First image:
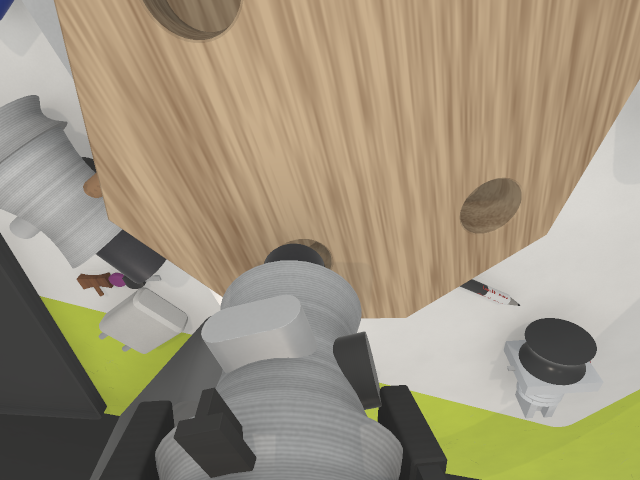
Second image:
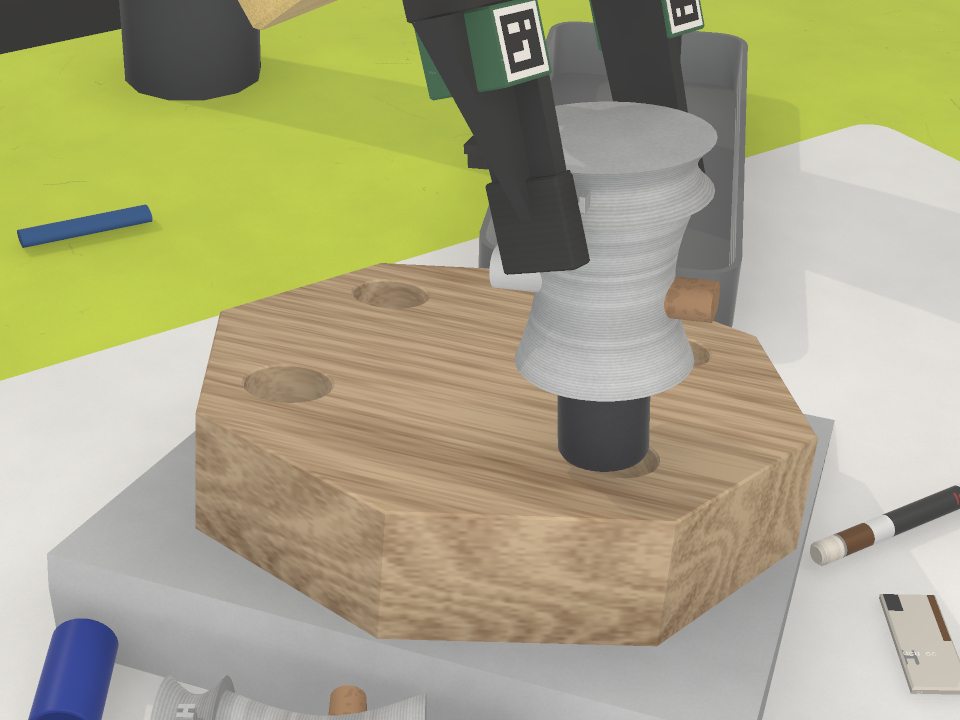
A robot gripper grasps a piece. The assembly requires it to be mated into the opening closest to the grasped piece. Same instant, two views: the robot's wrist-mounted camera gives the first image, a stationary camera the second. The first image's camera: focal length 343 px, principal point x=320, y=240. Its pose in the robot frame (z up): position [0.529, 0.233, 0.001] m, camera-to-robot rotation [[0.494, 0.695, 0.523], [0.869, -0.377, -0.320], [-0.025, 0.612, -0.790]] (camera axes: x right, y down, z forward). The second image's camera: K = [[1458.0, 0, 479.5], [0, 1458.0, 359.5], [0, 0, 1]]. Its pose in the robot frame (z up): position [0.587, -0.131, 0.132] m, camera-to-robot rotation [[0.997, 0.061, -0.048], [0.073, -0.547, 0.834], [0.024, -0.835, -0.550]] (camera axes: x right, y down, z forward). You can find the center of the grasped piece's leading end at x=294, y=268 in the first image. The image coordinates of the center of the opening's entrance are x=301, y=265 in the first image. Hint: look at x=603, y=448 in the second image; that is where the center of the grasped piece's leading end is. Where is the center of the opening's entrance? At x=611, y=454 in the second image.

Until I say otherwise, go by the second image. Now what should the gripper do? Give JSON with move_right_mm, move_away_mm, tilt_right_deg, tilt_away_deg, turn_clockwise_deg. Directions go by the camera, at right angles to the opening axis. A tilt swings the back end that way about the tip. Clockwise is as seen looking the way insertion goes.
{"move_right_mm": 2.3, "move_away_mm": 2.2, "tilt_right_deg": 6, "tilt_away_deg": 4, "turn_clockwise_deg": 0}
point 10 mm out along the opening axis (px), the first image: x=304, y=282
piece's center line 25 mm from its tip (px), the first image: x=291, y=313
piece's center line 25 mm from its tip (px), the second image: x=603, y=364
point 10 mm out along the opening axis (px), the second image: x=615, y=420
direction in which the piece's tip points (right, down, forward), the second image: [0.03, 0.89, 0.46]
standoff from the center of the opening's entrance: 2 mm
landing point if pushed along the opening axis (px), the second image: x=602, y=457
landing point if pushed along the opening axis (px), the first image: x=293, y=264
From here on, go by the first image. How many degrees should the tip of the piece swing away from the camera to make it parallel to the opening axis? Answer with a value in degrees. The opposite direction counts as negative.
-4
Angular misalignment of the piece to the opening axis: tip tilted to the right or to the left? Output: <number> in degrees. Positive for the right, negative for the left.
+6
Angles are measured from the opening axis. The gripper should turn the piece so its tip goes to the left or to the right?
So the tip goes to the left.
